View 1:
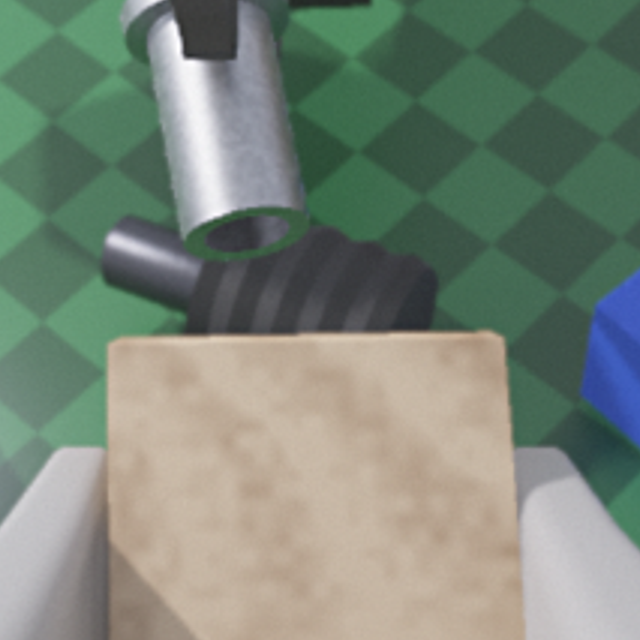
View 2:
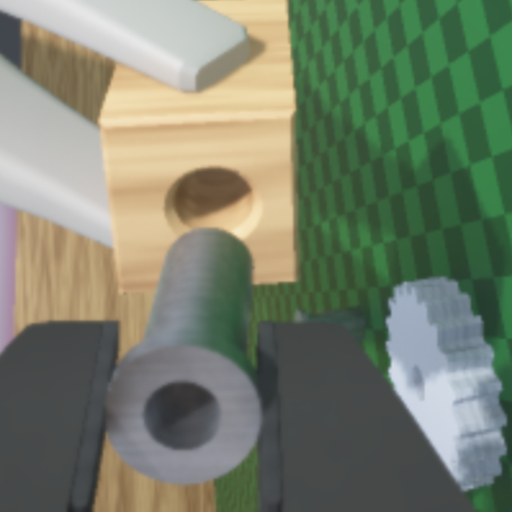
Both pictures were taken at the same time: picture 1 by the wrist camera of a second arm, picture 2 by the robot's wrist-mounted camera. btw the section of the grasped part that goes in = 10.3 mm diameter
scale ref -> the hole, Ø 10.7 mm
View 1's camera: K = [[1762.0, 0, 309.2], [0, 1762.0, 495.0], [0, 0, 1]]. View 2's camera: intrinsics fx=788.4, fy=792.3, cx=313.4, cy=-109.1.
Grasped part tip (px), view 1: (246, 234)
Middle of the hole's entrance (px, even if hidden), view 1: (298, 401)
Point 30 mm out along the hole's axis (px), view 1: (285, 61)
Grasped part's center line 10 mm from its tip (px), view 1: (225, 121)
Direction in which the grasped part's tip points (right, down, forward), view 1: [0.18, 0.95, -0.24]
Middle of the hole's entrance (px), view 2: (213, 207)
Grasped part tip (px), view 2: (208, 268)
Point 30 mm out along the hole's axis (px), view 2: (197, 421)
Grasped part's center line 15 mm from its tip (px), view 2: (190, 369)
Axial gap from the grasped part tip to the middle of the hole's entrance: 14.5 mm
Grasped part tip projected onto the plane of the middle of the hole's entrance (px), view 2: (215, 184)
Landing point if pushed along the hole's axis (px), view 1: (252, 403)

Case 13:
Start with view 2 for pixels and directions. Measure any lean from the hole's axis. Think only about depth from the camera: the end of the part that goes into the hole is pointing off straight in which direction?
Away from the camera

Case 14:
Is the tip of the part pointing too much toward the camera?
No

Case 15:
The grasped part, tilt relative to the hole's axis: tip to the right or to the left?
Right

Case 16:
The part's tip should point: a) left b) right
a

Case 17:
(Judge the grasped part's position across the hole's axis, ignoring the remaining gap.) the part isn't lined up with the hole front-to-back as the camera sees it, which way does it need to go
back, away from the camera

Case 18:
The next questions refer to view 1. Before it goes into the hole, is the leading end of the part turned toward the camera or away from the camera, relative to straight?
away
